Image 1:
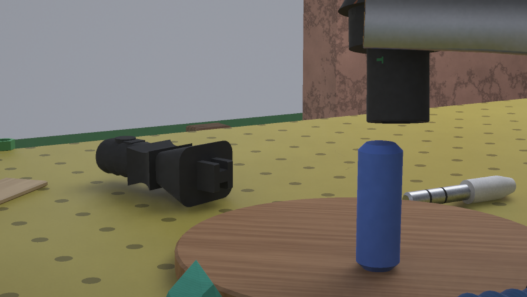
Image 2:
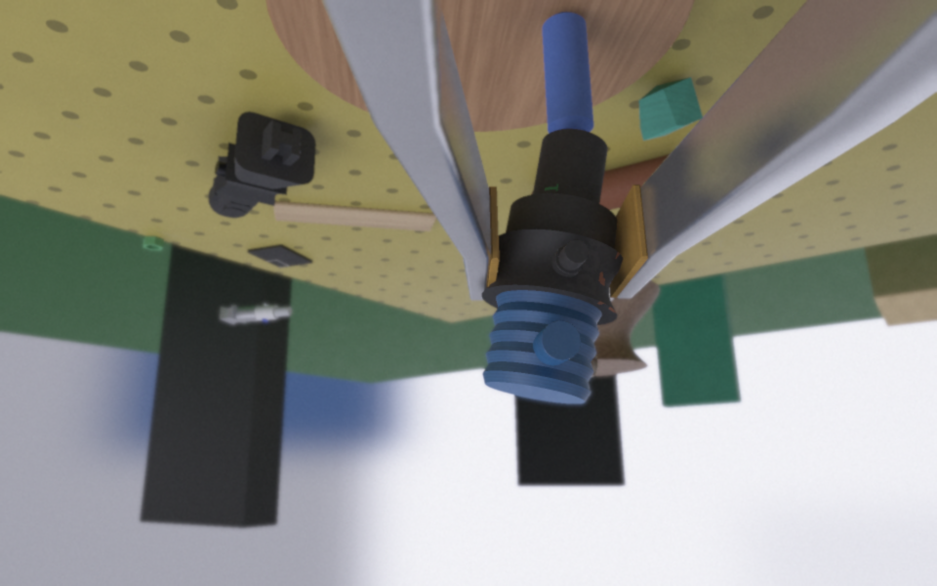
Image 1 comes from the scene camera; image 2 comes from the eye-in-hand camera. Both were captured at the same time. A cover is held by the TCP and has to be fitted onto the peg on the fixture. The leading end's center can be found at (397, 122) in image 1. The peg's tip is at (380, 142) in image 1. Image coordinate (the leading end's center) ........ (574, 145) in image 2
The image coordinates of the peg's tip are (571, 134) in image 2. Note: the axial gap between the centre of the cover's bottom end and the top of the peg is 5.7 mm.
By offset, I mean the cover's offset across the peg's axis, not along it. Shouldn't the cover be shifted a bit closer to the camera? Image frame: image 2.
No
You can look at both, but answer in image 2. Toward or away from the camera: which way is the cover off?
Toward the camera
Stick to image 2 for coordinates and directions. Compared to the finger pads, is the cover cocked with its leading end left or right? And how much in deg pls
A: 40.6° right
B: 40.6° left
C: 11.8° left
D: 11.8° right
D
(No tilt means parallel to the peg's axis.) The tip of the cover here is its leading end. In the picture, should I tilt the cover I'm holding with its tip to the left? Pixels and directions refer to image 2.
Yes
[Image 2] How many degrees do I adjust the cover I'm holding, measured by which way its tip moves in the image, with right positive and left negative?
-11.7°
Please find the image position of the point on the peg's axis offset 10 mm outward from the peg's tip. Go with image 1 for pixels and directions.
(381, 106)
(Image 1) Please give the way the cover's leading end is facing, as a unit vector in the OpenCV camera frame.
[0.00, 1.00, -0.02]
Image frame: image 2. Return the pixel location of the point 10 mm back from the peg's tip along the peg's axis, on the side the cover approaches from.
(573, 168)
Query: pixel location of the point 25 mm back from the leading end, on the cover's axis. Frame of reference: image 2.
(559, 236)
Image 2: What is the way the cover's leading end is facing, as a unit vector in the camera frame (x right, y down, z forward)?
[0.19, -0.95, 0.26]
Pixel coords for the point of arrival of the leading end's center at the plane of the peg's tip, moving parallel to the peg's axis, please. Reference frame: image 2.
(573, 125)
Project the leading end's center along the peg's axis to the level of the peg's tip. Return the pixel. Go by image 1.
(397, 143)
